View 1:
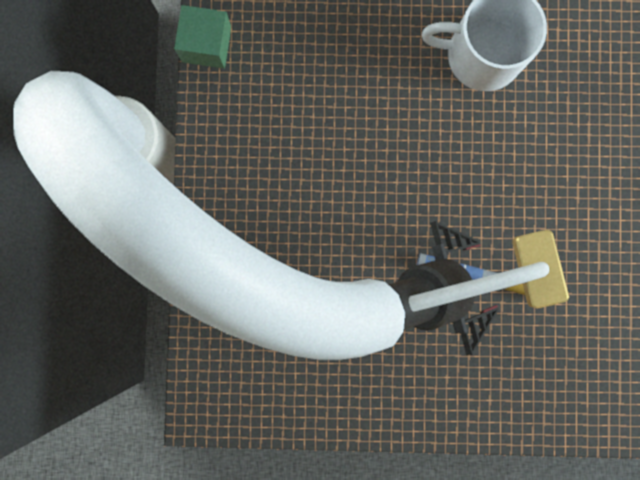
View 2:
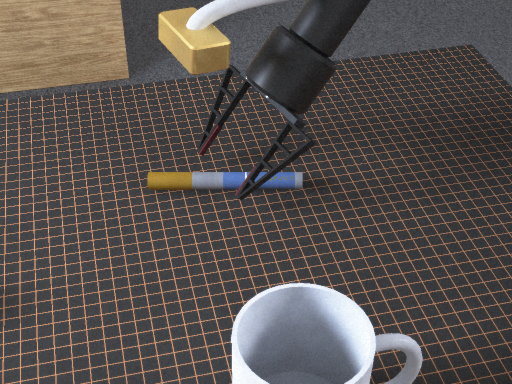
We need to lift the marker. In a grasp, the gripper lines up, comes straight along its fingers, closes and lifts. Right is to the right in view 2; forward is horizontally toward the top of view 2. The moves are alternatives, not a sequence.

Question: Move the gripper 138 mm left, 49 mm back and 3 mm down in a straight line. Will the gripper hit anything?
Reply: No

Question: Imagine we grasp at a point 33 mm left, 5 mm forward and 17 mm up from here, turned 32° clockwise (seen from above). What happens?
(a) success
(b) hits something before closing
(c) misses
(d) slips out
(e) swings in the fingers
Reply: c

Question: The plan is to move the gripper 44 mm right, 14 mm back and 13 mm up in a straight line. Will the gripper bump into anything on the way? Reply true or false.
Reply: false

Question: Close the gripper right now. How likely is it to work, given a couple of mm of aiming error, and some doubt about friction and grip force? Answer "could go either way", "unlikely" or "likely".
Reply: unlikely

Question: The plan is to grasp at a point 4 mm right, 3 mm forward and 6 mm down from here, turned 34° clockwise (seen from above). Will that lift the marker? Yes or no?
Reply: Yes

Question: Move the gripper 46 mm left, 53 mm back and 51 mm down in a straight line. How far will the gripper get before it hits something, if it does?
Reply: About 25 mm

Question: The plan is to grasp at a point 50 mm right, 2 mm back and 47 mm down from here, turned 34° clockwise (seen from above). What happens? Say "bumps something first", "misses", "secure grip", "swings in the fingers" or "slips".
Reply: bumps something first

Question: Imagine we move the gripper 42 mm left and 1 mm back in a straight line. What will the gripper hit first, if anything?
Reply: Nothing

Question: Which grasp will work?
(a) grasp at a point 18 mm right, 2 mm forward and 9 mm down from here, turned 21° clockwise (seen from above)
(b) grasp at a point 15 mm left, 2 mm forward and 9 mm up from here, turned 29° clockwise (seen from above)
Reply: (a)

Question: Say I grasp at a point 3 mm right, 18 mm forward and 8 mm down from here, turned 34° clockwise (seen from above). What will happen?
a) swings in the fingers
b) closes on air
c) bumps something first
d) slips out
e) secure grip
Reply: e

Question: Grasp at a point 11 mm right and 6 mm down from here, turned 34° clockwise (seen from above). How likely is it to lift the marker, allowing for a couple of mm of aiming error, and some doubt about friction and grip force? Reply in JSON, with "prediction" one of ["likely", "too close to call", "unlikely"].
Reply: {"prediction": "too close to call"}

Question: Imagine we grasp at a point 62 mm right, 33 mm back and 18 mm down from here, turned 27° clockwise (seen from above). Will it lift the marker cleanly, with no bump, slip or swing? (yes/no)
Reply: no
